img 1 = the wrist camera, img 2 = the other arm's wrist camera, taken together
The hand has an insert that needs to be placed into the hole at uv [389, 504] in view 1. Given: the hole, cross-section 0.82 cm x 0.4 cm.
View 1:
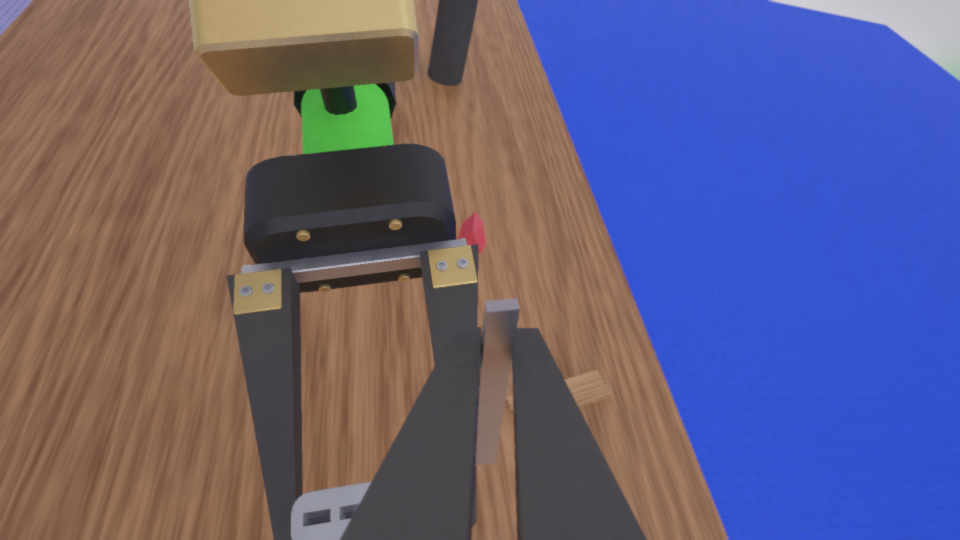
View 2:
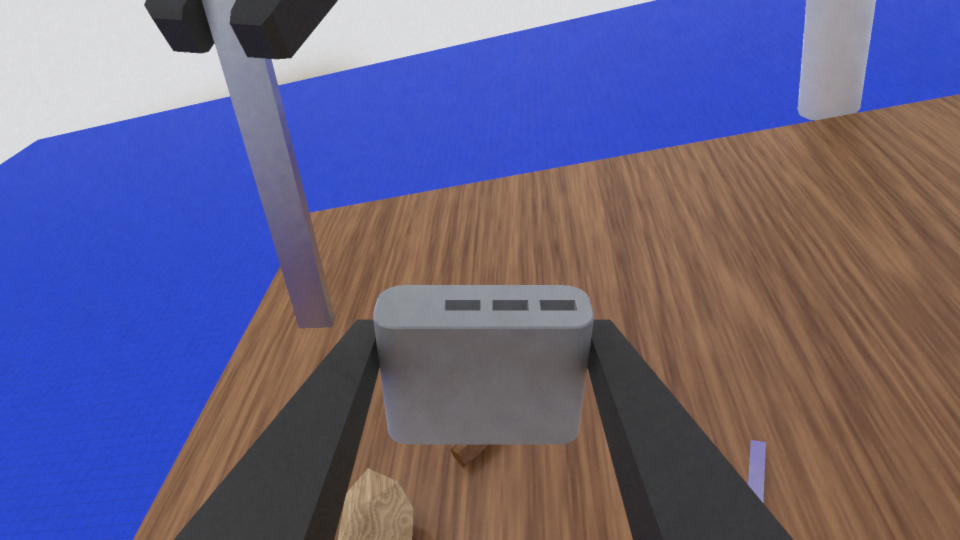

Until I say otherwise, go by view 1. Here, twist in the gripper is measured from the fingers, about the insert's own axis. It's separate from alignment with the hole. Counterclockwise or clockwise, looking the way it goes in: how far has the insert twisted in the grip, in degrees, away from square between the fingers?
counterclockwise, 11 degrees

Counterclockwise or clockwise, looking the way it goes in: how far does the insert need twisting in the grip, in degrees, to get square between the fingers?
clockwise, 11 degrees

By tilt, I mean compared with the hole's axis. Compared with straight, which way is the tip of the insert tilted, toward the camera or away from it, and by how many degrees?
Toward the camera, 2°

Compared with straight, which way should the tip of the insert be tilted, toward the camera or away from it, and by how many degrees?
Away from the camera, 2°

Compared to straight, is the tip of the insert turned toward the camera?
Yes

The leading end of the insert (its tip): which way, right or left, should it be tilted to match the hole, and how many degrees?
Right, 3°

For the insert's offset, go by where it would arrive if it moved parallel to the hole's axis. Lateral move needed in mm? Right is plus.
-31.1 mm

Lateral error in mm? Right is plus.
31.1 mm

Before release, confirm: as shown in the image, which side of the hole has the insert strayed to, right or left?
Right

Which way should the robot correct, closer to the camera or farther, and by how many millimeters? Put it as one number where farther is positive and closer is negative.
-7.9 mm

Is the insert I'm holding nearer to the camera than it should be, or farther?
It's farther than it should be.

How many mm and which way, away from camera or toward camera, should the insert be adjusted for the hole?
7.9 mm toward the camera.
